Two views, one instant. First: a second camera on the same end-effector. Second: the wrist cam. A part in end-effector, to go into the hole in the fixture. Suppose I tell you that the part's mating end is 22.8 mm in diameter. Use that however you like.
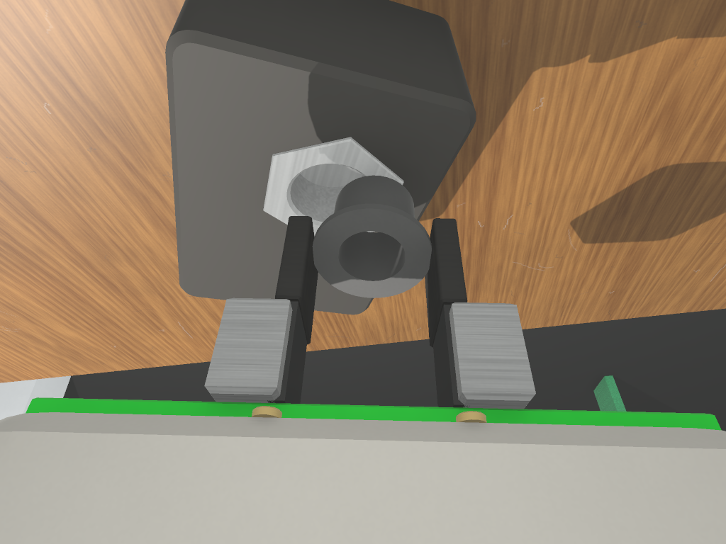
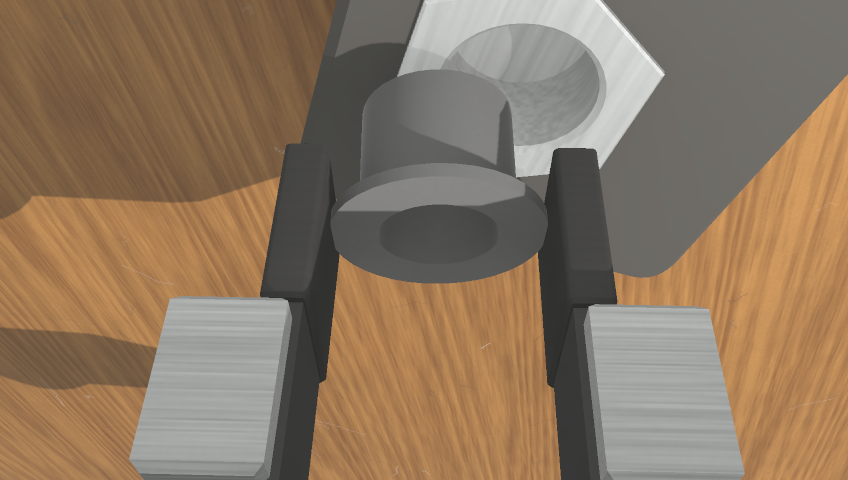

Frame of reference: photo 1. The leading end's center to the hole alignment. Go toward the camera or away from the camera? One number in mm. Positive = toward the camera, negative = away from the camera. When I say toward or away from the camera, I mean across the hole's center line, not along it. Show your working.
Photo 1: leading end at (374, 209), hole at (331, 197)
Photo 2: leading end at (437, 118), hole at (520, 94)
Let g be the gap along the axis, d the offset away from photo 1's camera, and s the offset to the right in photo 1
s ≈ 12.6 mm
In photo 1 it looks 3.1 mm out along the axis: 0.71 g + 0.7 d - 0.05 s = 3.1
In photo 2 it looks 3.7 mm out along the axis: 0.65 g - 0.76 d - 0.05 s = 3.7
Solving: g = 5.9 mm, d = -0.7 mm
Answer: -0.7

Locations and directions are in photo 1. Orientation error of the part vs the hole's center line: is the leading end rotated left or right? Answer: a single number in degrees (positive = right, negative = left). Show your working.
Leading end at (374, 209)
20 mm back along its center line: (371, 255)
If it were straight, that would be at (378, 264)
The difference has a component of 6.9 px left
At about 3.84 px/mm, that's 6.9 / 3.84 = 1.8 mm
Its back end leans asin(1.8 / 20) = 5° that way, so its leading end points right
Answer: 5

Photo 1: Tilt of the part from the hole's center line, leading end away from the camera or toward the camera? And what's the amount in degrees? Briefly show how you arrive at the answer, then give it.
If it were straight, the part would be seen about 47° from end-on
It's seen about 36° from end-on
Its back end leans 47 - 36 = 11° toward the camera, so its leading end points away from the camera
Answer: Away, 11°

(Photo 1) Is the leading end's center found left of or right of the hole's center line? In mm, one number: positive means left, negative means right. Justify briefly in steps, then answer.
Leading end at (374, 209), hole at (331, 197)
Gap along the axis ≈ 5.9 mm
Pushed straight in, it lands at (373, 194)
Its miss has a component of 42.1 px right
Scale that way ≈ 3.36 px/mm
Offset = 42.1 / 3.36 = 12.5 mm
Answer: -12.5
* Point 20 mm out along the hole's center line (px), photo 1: (331, 250)
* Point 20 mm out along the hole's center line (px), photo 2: (518, 187)
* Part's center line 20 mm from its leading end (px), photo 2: (438, 232)
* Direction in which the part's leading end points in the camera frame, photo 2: [0.00, -0.88, 0.48]
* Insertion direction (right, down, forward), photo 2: [0.09, -0.77, 0.63]
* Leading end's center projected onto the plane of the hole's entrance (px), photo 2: (439, 93)
